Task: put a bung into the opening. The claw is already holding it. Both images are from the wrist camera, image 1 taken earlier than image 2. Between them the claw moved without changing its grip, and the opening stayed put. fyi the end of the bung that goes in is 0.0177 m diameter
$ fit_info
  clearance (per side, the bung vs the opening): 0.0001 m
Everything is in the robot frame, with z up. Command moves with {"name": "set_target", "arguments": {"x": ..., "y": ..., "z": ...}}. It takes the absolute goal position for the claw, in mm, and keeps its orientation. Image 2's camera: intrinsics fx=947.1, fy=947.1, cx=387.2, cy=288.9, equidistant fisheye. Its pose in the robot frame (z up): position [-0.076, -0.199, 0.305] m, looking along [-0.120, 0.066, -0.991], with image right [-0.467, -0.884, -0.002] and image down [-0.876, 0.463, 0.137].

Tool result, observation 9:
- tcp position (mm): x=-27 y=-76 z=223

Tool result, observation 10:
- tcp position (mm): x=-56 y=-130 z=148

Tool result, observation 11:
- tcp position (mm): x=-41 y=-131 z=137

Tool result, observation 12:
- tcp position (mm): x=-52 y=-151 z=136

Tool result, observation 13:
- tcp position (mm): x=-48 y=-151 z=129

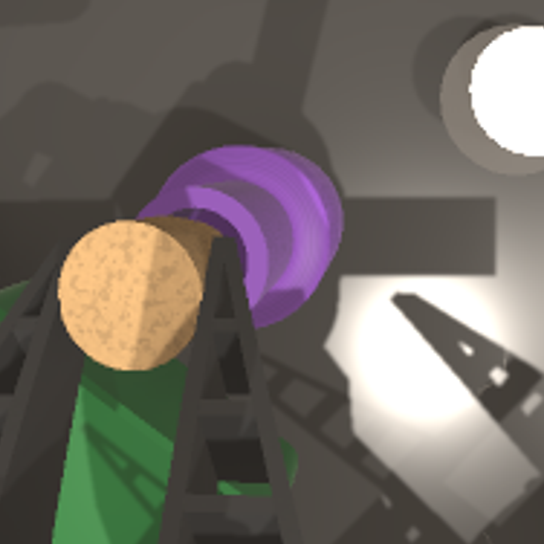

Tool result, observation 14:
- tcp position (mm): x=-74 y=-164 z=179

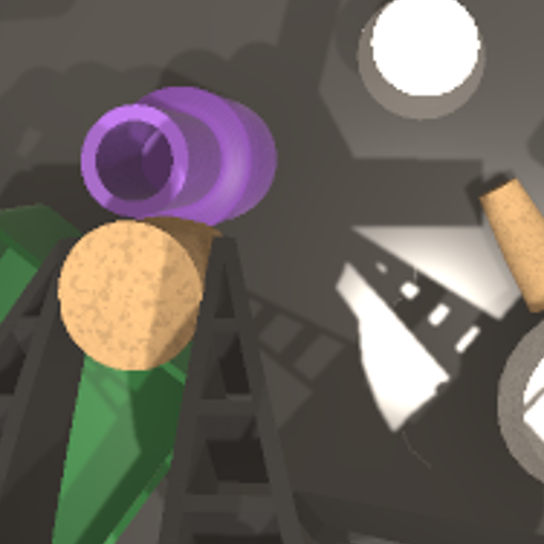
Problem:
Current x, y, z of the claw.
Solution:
x=-74 y=-164 z=179
